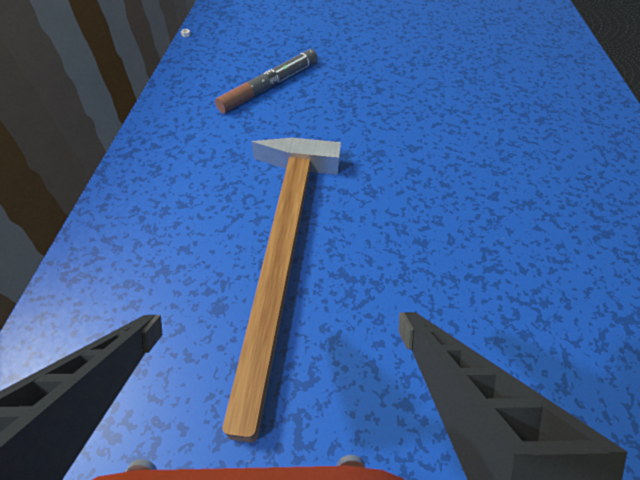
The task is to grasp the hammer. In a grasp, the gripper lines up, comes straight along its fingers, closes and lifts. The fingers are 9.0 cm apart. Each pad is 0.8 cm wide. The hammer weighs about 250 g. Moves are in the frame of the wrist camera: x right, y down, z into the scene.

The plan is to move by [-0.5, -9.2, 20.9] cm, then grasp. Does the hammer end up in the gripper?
Yes

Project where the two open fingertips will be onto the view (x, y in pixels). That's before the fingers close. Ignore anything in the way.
[246, 173] and [347, 173]

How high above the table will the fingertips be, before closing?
0.9 cm

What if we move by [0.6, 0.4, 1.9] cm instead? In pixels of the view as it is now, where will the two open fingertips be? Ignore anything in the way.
[193, 324] and [403, 321]

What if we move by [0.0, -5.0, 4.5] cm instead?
[197, 202] and [381, 202]
